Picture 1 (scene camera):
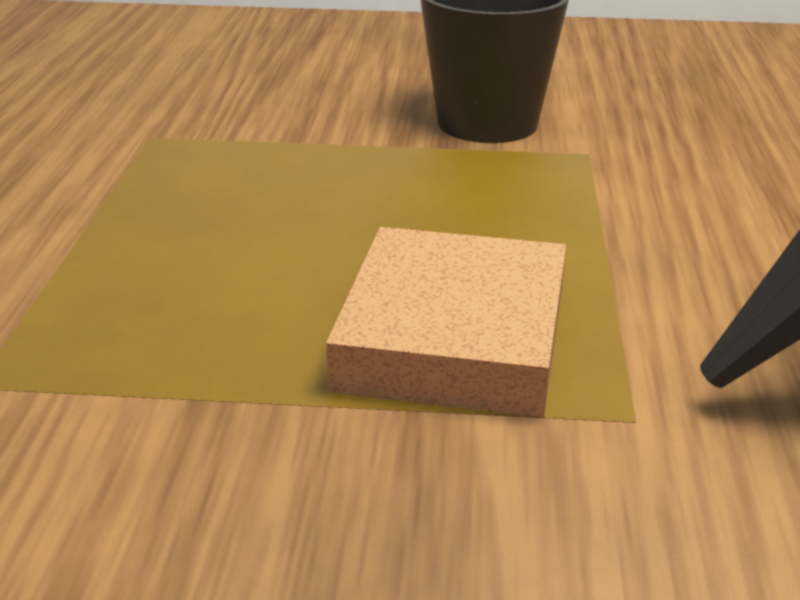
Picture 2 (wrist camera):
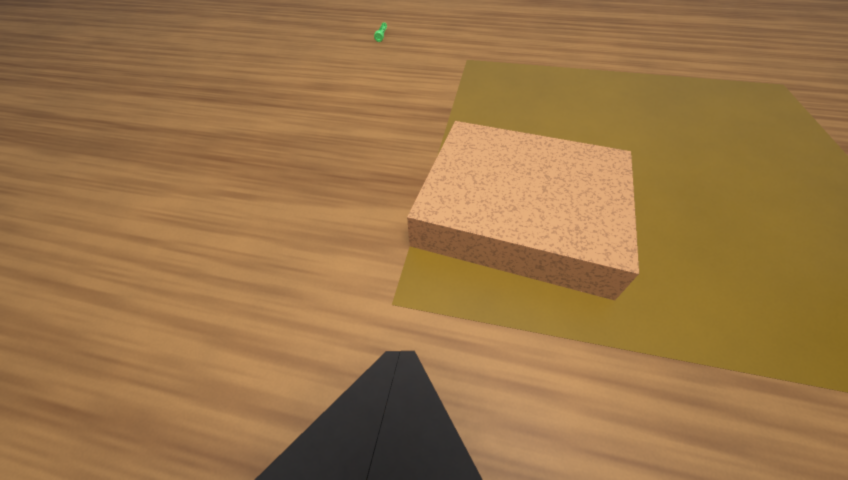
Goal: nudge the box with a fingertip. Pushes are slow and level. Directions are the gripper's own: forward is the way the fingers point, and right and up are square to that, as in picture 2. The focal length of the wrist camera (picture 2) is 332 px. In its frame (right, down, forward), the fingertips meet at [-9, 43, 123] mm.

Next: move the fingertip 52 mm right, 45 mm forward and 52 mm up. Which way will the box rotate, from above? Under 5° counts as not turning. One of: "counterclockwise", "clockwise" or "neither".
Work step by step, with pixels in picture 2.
The push goes from [400, 357] to [509, 215].
In picture 2, it goes mostly up.
The center of mass is at [523, 197].
The push's line passes through the center of mass.
Pushing up, through the center of mass, slides it with almost no turn.
Answer: neither
